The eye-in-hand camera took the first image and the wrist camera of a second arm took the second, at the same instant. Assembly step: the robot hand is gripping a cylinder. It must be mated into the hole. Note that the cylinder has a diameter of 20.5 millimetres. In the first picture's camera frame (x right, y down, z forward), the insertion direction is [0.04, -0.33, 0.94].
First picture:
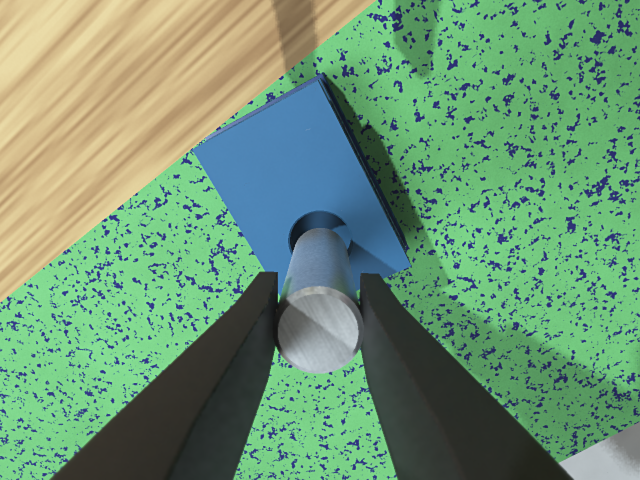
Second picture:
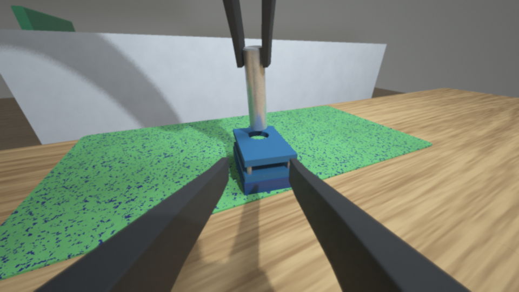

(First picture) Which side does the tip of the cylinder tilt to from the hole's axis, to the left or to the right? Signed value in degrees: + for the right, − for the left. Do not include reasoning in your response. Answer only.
-1
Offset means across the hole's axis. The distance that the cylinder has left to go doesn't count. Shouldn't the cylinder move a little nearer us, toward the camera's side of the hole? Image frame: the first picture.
Yes
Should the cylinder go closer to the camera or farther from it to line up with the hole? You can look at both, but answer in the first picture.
Closer
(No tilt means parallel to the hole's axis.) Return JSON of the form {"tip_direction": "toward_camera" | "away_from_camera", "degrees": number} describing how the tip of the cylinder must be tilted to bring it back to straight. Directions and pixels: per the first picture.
{"tip_direction": "toward_camera", "degrees": 10}
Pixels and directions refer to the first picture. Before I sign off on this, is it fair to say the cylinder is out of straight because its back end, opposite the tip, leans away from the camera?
No
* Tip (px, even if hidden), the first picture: [320, 253]
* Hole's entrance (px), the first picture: [320, 241]
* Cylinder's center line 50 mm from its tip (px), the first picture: [319, 288]
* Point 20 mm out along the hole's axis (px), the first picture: [318, 260]
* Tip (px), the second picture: [258, 127]
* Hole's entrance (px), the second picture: [258, 134]
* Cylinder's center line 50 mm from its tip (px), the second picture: [256, 86]
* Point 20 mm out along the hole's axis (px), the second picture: [258, 119]
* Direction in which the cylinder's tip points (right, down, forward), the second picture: [0.05, 0.80, 0.59]
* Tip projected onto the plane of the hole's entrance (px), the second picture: [258, 134]
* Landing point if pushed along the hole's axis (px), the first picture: [321, 245]
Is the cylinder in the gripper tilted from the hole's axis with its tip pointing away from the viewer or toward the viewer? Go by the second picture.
Away
